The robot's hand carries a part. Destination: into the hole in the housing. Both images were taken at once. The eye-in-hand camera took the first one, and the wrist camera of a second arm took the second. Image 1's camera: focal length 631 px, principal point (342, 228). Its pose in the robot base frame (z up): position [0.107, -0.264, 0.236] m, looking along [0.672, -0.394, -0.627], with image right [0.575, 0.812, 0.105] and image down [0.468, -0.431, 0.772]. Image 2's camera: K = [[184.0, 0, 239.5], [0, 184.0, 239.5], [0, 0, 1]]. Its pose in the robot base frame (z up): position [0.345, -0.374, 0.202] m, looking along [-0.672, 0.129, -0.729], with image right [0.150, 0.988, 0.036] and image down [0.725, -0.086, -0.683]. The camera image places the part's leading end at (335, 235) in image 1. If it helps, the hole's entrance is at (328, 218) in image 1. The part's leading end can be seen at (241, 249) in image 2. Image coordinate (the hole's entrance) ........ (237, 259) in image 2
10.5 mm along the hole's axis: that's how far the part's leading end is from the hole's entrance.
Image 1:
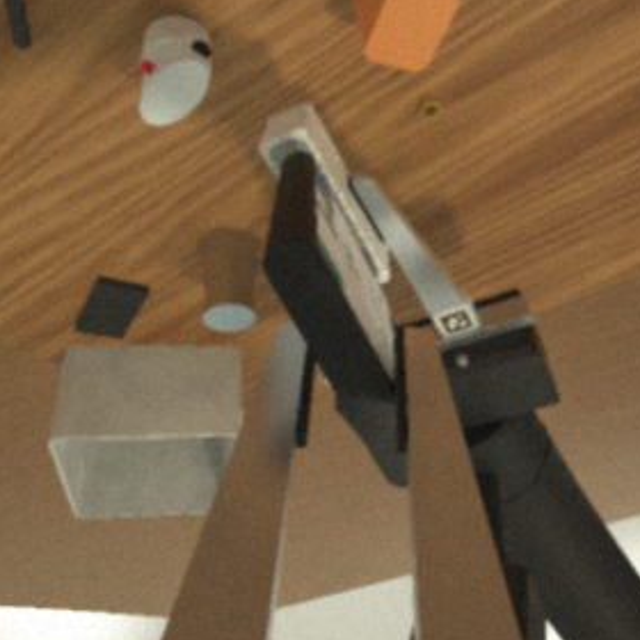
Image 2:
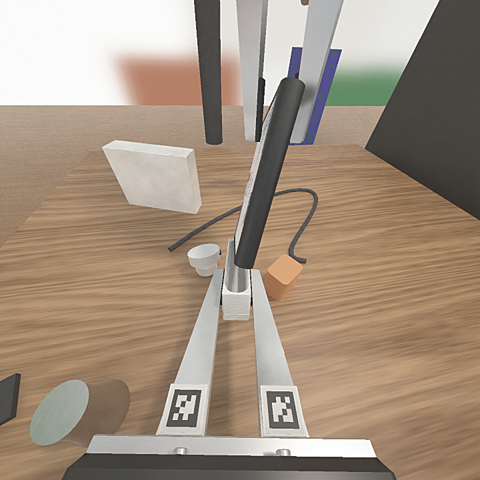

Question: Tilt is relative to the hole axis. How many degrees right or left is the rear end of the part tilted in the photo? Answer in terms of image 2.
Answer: 12° right.
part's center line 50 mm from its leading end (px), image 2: (259, 181)
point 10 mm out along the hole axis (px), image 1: (326, 233)

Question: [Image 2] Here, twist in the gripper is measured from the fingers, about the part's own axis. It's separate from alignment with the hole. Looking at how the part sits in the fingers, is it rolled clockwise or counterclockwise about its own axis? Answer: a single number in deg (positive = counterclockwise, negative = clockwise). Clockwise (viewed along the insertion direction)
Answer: 29
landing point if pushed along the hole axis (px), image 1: (337, 219)

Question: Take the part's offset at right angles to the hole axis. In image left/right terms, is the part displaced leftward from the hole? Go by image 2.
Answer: No

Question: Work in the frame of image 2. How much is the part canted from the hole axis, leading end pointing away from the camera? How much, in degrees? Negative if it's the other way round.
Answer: -13
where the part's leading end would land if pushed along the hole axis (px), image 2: (241, 261)

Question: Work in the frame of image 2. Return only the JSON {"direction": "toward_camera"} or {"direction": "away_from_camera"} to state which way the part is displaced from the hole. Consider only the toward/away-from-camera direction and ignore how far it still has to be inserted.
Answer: {"direction": "toward_camera"}
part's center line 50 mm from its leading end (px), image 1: (342, 291)
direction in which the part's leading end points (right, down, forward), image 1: [-0.05, -0.30, 0.95]
